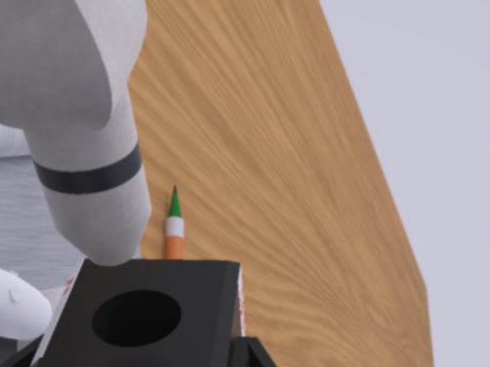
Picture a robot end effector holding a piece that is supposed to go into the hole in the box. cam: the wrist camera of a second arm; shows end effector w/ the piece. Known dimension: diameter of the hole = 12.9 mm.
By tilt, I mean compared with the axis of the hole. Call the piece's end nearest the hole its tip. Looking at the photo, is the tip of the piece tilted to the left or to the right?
To the right.

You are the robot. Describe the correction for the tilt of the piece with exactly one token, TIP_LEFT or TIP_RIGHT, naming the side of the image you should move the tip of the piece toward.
TIP_LEFT

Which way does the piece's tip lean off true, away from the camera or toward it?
Away

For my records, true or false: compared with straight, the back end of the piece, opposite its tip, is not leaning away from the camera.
True
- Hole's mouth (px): (137, 317)
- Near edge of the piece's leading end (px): (115, 265)

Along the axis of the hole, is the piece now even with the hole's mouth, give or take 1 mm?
No
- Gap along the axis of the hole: 12 mm
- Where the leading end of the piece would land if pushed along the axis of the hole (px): (127, 318)
